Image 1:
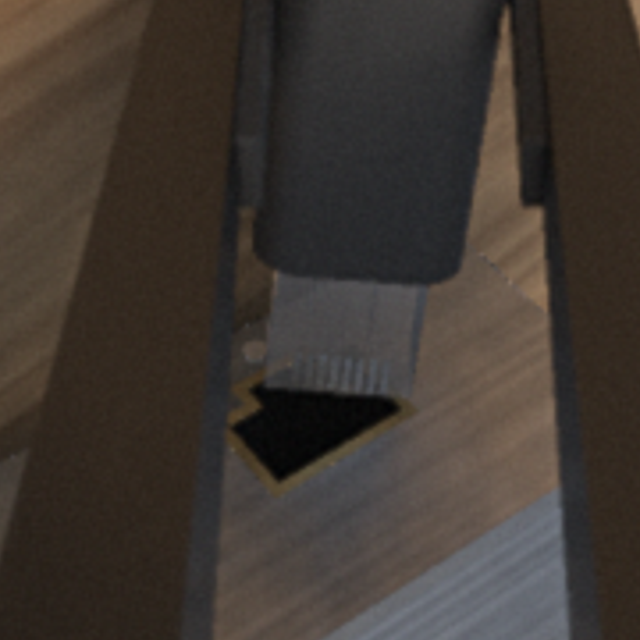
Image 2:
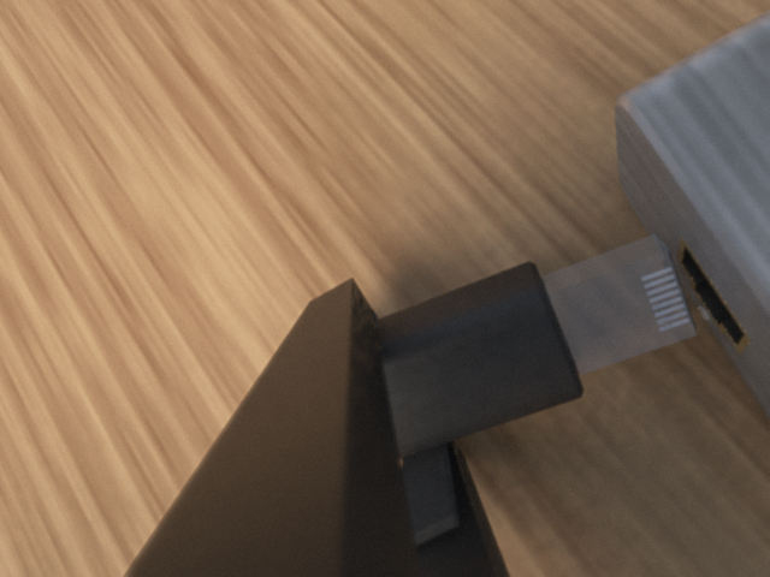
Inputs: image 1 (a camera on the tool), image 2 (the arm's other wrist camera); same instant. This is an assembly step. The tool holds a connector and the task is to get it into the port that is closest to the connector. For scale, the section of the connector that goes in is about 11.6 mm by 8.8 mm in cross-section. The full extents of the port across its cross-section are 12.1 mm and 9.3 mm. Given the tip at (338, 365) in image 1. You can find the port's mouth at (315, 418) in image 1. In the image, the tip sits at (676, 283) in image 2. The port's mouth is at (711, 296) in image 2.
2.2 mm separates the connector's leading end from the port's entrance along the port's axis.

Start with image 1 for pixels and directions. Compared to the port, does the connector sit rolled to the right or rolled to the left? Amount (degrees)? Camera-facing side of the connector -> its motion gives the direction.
37° left

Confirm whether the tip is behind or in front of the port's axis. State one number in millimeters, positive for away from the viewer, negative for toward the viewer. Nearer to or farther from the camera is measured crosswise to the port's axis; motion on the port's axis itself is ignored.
3.5

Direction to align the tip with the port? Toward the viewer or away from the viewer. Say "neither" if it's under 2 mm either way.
Toward

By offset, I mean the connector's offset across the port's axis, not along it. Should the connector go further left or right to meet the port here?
left

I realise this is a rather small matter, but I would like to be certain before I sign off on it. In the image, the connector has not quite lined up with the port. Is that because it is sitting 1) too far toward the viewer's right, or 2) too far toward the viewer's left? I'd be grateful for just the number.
1

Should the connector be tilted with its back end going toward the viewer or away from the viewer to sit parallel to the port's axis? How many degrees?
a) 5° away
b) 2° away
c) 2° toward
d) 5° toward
d

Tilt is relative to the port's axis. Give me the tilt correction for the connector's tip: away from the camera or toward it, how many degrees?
Away from the camera, 5°

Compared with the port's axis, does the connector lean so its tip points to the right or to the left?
Left

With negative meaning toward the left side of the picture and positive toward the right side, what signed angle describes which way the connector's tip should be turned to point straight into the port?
+7°

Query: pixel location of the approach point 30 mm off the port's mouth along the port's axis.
(306, 145)

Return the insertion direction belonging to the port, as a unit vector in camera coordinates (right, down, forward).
[0.00, 0.78, 0.63]

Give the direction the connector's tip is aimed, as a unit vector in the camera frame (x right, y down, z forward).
[-0.11, 0.83, 0.55]

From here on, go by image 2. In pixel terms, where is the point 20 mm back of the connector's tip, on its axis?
(521, 339)

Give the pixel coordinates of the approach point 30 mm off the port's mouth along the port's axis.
(486, 411)

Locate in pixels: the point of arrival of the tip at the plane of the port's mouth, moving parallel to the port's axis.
(693, 274)

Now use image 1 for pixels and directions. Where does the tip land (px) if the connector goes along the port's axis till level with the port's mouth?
(339, 383)
